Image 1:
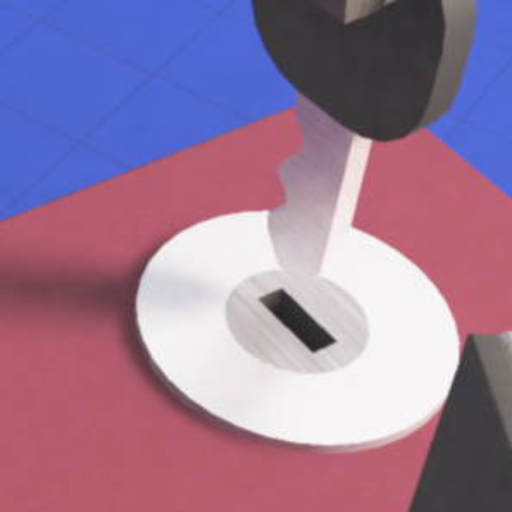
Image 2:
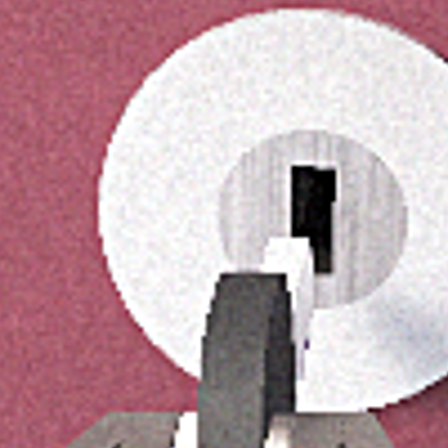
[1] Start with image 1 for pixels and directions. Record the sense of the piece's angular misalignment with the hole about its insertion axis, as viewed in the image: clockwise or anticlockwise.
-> anticlockwise
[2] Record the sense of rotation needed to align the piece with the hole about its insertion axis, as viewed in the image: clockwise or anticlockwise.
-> clockwise
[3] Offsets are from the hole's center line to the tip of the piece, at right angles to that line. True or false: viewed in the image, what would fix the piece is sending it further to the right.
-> True
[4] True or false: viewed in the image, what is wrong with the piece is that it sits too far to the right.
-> False
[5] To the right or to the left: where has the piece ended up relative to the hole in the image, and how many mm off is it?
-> To the left, 1 mm
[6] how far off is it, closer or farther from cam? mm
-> farther, 2 mm
